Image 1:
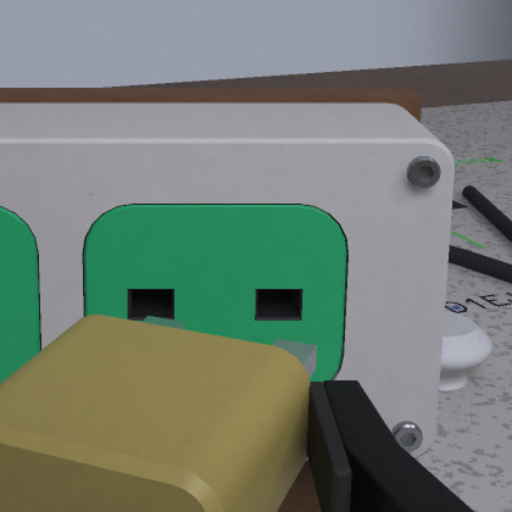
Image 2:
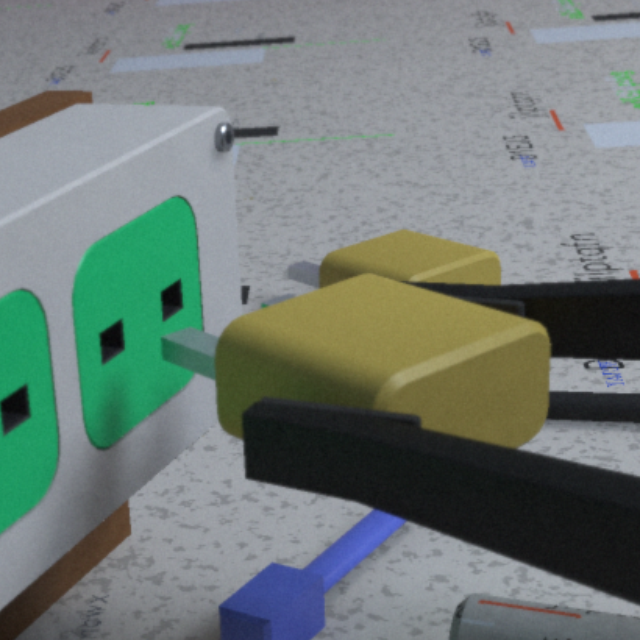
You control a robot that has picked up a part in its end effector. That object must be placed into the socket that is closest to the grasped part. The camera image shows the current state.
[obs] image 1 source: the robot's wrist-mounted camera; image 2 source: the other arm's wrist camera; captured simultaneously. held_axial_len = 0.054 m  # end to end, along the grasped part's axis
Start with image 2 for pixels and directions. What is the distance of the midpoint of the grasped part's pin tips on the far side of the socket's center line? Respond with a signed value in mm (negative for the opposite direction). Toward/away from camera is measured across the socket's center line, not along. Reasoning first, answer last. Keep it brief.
Image 2: tip at (224, 325), socket at (143, 320)
Image 1: tip at (230, 340), socket at (214, 304)
Let g be the gap along the axis, d the offset away from image 2's camera, and s the offset downward in image 2
s ≈ -0.6 mm
In image 2 it looks 13.8 mm out along the axis: 0.89 g + 0.47 d = 13.8
In image 1 it looks 1.8 mm across the axis (right is positive): 0.87 d - 0.49 s = 1.8
Solving: g = 14.6 mm, d = 1.7 mm
=> 1.7
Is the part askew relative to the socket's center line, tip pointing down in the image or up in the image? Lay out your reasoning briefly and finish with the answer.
Tip at (224, 325)
50 mm back along its center line: (451, 406)
If it were straight, that would be at (520, 353)
The difference has a component of 57.5 px down in the image
At about 6.7 px/mm, that's 57.5 / 6.7 = 8.6 mm
Its rear end leans asin(8.6 / 50) = 10° that way, so its tip points up in the image
=> Up
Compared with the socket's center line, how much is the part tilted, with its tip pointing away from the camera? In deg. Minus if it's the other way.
22
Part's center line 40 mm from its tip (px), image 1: (120, 466)
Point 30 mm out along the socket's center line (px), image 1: (224, 382)
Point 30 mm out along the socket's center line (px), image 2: (304, 336)
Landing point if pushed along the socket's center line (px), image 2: (148, 317)
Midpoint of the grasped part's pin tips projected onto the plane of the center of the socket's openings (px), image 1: (225, 305)
